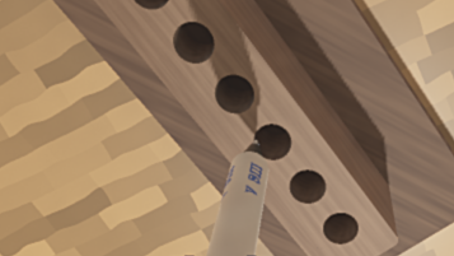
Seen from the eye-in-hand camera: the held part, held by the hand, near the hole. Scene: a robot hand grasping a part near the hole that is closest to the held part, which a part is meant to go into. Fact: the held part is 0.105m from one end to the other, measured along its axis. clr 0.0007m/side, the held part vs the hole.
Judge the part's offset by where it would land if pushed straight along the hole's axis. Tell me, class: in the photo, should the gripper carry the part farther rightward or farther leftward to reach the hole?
It should carry it farther rightward.
